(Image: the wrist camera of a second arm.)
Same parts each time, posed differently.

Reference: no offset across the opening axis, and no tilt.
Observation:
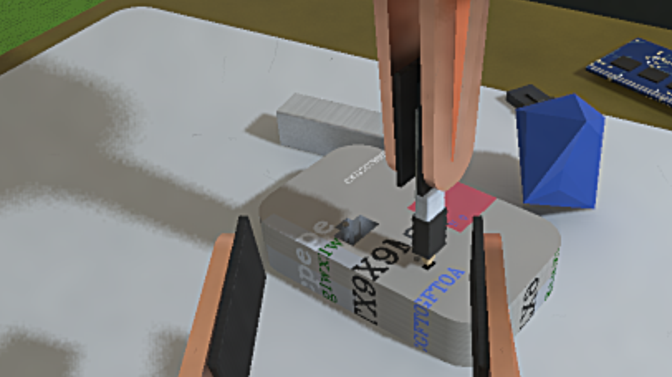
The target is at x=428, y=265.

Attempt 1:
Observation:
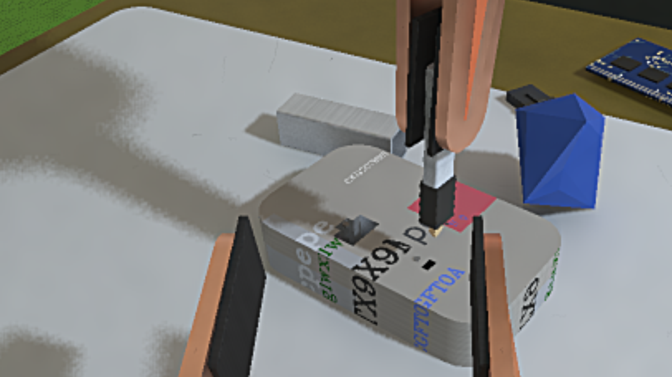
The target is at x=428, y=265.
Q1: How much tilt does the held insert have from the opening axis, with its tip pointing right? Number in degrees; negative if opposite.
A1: -1
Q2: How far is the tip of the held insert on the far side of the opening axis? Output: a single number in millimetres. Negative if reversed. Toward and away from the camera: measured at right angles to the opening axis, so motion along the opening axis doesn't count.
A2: 0
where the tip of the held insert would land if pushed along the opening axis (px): x=434, y=265

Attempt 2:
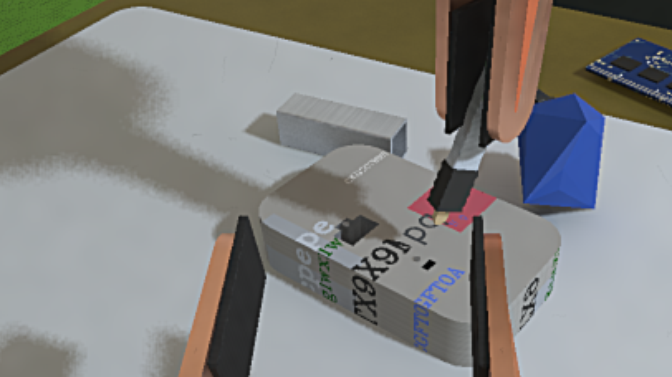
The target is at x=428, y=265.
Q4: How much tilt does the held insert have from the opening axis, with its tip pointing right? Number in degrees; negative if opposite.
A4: -19
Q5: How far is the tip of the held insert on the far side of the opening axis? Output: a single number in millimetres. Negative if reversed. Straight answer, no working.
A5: +3
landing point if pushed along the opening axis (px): x=436, y=258

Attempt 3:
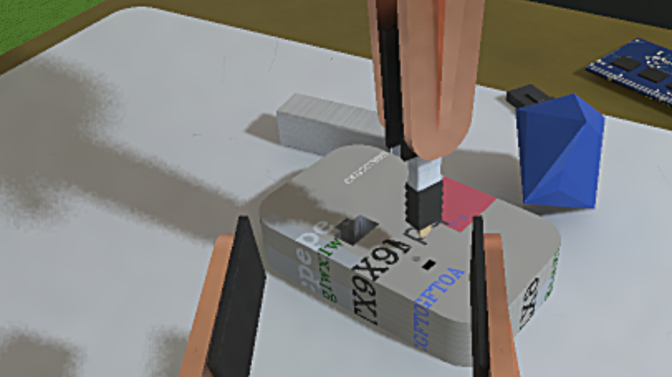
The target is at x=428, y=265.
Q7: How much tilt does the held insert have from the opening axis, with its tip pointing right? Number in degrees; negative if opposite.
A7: 0
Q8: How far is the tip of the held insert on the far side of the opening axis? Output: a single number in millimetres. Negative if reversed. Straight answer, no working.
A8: +3
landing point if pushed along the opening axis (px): x=423, y=257

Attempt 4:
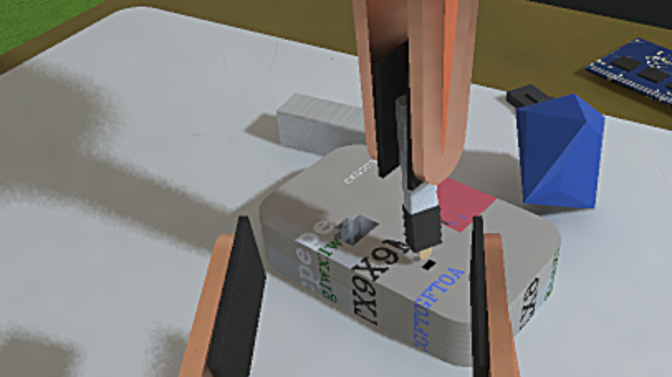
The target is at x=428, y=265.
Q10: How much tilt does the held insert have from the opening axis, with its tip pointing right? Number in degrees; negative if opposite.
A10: +4
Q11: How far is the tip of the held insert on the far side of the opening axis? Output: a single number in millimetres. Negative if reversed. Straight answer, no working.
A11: -1
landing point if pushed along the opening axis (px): x=424, y=268

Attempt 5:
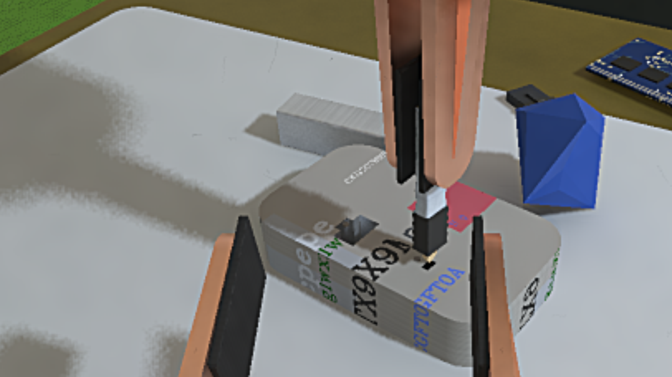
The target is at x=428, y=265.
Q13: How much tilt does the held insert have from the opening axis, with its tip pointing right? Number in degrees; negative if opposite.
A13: 0
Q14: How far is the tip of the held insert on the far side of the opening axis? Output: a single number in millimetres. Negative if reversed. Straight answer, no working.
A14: +1
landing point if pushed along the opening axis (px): x=429, y=261

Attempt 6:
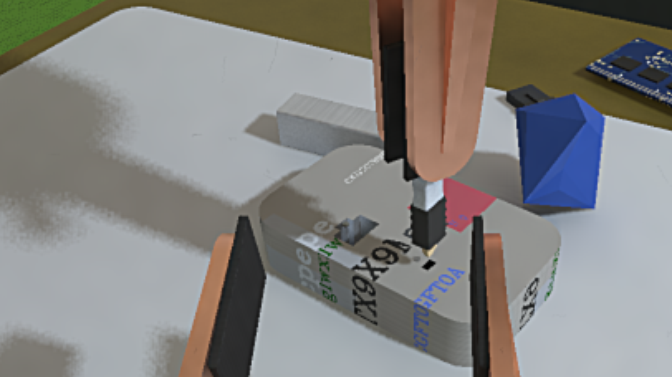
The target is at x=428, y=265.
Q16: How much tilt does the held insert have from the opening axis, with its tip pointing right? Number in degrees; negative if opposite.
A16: +2
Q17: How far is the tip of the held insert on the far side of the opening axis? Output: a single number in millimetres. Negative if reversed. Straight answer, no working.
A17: -2
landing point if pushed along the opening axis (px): x=428, y=269

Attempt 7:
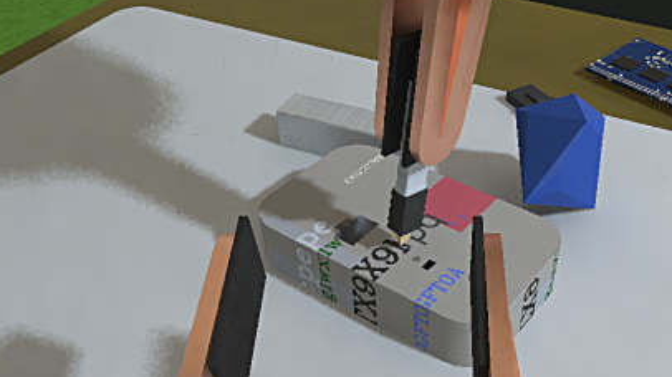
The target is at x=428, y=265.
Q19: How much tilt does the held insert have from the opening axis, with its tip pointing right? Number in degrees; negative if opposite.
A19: -7
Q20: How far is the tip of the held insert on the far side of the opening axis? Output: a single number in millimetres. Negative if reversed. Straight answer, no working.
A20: +6
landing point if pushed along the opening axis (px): x=402, y=250
